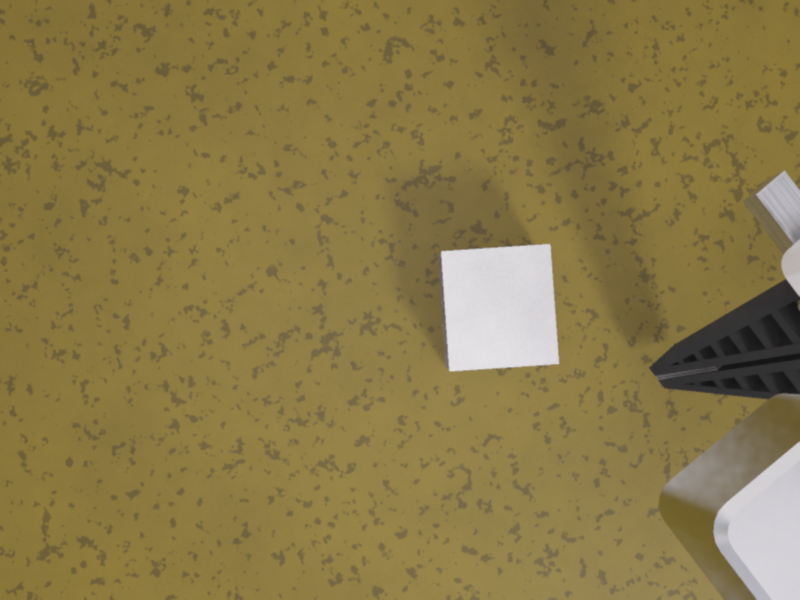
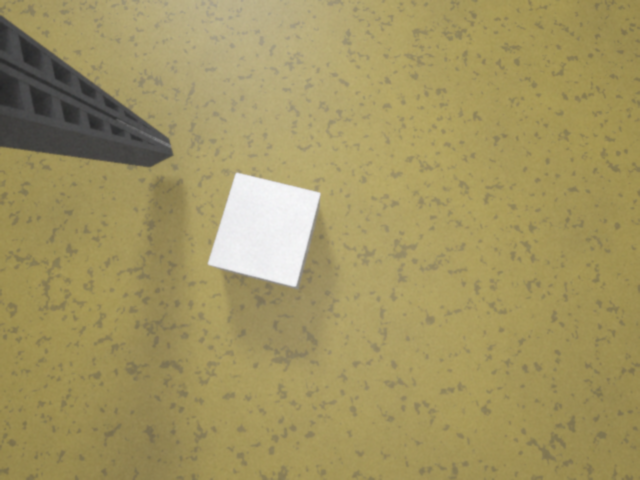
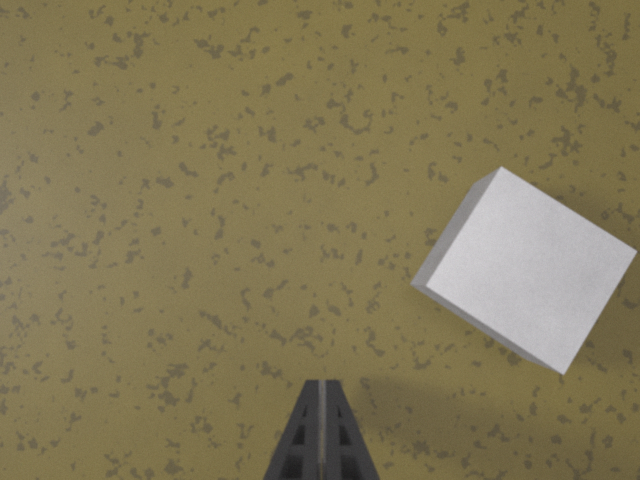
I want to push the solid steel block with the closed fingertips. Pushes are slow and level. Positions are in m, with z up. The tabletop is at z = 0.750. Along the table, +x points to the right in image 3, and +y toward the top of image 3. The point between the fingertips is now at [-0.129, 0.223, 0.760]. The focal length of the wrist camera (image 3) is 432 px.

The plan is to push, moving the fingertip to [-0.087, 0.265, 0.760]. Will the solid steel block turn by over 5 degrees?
Yes.

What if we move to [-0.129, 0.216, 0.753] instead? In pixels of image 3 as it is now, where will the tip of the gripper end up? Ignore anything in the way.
[322, 420]

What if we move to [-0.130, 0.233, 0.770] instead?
[320, 377]

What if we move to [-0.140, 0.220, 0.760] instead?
[286, 415]

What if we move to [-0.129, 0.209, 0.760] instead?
[322, 451]
